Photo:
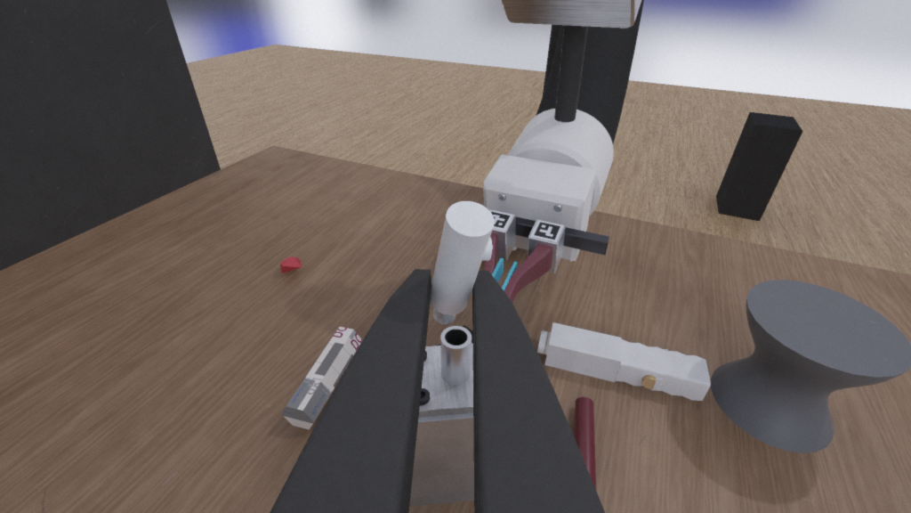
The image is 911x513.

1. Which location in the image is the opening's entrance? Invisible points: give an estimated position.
(456, 337)
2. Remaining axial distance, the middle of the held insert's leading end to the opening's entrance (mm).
16.3 mm
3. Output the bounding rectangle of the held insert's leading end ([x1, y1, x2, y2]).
[433, 305, 455, 324]
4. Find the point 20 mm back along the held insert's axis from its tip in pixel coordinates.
(453, 280)
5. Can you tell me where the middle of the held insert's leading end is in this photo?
(444, 314)
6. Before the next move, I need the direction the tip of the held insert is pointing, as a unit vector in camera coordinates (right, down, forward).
[-0.16, 0.64, 0.76]
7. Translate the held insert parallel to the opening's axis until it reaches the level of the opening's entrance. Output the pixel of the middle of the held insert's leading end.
(444, 348)
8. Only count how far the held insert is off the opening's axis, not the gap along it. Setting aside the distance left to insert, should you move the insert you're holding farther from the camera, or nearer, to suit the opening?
Farther
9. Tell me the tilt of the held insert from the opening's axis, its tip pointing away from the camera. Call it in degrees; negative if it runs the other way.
15
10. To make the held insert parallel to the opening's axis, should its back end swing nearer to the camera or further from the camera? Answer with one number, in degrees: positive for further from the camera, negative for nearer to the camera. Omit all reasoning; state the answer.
15
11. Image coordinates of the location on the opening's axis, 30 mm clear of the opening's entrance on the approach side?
(457, 272)
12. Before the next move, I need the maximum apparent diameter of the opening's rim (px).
21
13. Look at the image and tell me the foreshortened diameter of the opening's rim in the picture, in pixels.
16
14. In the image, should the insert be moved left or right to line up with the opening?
Right
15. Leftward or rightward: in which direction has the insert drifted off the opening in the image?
Leftward
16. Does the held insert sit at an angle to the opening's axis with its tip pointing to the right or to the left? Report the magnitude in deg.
9° left
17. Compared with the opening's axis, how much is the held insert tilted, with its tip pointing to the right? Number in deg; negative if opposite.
-9
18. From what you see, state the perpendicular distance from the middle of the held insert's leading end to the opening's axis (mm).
7.0
